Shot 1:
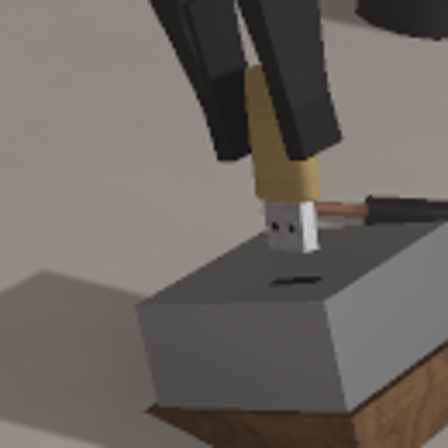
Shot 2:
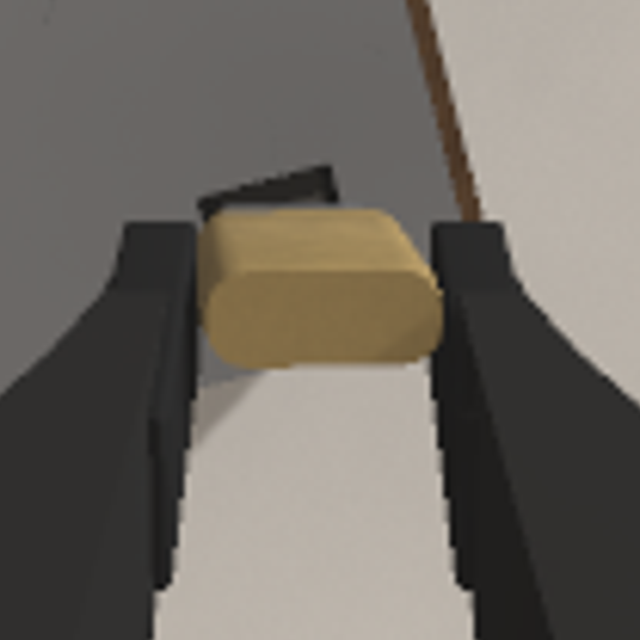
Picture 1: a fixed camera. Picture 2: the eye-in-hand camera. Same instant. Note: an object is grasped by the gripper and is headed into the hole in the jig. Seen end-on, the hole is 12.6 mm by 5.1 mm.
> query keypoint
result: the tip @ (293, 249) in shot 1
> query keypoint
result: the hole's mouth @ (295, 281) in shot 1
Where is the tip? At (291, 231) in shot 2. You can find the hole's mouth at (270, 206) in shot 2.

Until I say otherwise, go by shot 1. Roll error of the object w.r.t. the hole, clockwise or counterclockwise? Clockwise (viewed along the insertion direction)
Clockwise
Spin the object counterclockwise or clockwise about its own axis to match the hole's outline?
Counterclockwise
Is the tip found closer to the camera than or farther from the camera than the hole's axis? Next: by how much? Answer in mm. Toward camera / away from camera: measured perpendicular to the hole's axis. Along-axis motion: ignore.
1.6 mm closer
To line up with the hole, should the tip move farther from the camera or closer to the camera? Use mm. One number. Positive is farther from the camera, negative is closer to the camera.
+1.6
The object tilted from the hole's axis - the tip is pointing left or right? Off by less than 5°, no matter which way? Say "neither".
Left
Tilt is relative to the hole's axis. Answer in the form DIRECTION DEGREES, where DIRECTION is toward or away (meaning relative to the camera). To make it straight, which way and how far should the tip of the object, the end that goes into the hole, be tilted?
away 2
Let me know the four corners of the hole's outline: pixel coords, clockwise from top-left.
(266, 285), (278, 278), (324, 276), (313, 284)
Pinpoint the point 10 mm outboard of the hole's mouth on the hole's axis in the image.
(286, 240)
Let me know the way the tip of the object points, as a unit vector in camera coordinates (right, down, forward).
[0.15, 0.96, 0.22]
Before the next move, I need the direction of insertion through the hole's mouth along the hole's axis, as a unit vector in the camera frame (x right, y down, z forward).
[0.26, 0.94, 0.23]
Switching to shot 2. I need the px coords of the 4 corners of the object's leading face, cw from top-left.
(222, 207), (360, 205), (360, 256), (223, 258)
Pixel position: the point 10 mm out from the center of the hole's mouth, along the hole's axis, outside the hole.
(270, 234)
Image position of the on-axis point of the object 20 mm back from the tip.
(305, 267)
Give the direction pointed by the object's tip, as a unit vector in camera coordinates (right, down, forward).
[-0.06, -0.17, 0.98]
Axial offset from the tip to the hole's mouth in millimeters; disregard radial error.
8.0 mm
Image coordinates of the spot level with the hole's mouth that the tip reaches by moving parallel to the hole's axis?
(290, 209)
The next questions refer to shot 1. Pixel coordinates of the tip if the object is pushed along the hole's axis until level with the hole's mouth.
(300, 282)
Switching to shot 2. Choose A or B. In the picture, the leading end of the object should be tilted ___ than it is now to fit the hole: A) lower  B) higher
B
